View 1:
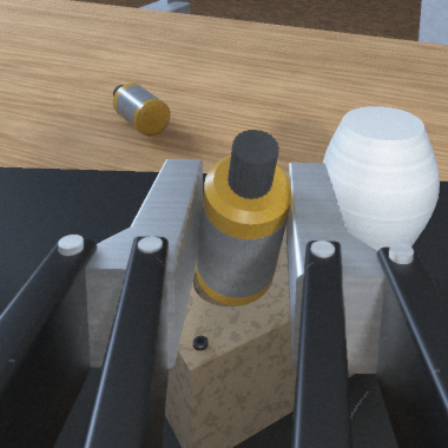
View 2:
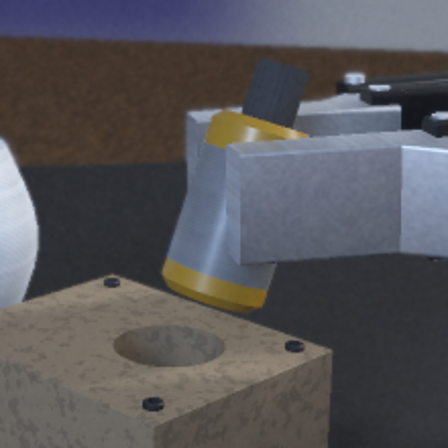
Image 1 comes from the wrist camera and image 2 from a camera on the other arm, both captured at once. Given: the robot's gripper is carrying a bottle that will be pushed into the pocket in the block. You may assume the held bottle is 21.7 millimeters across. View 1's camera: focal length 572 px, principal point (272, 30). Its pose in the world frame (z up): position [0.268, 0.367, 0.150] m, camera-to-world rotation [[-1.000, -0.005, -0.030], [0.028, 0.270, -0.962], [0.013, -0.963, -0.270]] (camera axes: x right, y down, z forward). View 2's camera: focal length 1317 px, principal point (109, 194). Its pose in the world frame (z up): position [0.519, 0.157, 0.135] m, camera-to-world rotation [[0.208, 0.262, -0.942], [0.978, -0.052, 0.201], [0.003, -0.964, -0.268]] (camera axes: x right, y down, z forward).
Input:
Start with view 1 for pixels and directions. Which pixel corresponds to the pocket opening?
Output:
(231, 278)
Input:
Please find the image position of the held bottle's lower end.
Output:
(234, 271)
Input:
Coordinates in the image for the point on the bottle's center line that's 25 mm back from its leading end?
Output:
(244, 215)
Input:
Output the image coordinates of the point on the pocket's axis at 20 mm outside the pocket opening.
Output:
(231, 220)
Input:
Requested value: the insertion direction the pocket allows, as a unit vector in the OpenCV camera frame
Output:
[-0.01, 0.96, 0.27]
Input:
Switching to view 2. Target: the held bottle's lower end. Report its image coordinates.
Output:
(209, 298)
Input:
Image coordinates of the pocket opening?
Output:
(169, 345)
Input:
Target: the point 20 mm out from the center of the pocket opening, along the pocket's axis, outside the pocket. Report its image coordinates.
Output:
(170, 253)
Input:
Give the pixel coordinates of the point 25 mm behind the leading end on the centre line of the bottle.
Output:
(246, 183)
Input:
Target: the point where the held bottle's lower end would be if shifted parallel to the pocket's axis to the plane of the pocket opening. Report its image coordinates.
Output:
(208, 340)
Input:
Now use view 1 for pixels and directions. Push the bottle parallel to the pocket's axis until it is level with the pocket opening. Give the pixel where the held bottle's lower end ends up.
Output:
(234, 299)
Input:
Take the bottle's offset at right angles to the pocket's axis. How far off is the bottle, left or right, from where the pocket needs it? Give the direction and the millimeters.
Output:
0.9 mm right
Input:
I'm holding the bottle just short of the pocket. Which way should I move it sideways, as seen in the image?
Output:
Left.
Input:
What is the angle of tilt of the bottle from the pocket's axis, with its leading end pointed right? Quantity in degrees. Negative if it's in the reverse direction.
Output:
-6
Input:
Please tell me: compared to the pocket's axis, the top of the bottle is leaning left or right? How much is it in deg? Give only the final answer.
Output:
6° right
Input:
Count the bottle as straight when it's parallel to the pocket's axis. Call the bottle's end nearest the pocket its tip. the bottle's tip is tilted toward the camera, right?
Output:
no
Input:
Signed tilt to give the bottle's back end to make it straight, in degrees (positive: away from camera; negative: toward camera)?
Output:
+19°
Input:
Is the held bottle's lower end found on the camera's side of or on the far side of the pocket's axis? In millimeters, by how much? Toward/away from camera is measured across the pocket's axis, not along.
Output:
8.7 mm to the camera's side
